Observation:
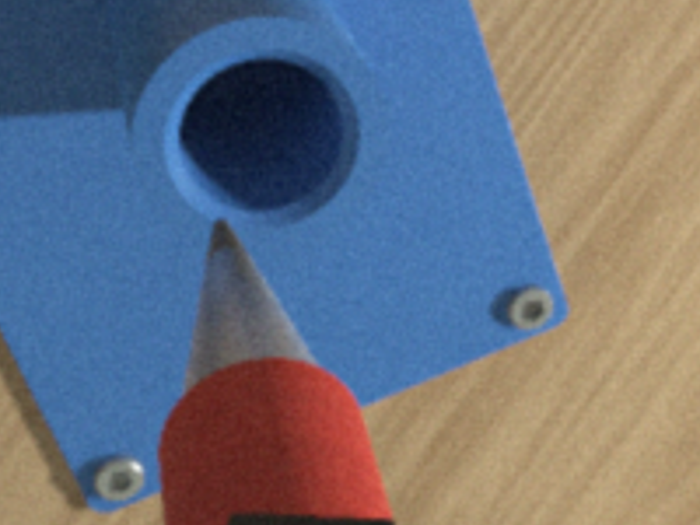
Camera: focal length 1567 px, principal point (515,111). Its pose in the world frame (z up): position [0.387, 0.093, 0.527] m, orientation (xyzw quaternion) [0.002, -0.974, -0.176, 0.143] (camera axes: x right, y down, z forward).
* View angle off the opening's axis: 23 deg

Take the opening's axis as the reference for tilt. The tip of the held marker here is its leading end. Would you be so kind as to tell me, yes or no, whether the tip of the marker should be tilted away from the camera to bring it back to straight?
Yes

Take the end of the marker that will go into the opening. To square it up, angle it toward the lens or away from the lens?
Away from the lens
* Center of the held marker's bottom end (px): (220,225)
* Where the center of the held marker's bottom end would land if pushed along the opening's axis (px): (209,183)

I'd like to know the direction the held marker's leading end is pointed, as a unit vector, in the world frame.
[-0.02, -0.05, -1.00]

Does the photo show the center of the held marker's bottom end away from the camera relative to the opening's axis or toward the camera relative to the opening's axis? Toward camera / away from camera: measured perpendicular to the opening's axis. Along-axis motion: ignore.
Away

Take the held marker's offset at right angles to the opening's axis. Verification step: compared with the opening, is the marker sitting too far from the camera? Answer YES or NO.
YES

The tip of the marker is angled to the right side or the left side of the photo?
It is angled to the right side.

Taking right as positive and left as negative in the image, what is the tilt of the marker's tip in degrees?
2°
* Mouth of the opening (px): (263,141)

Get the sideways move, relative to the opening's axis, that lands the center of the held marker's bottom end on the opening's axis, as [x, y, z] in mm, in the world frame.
[-5.4, -4.1, 0.0]
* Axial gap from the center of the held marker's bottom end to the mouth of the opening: 10.3 mm
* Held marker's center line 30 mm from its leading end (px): (255,404)

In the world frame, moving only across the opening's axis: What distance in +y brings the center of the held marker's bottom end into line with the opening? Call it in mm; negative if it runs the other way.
-4.1
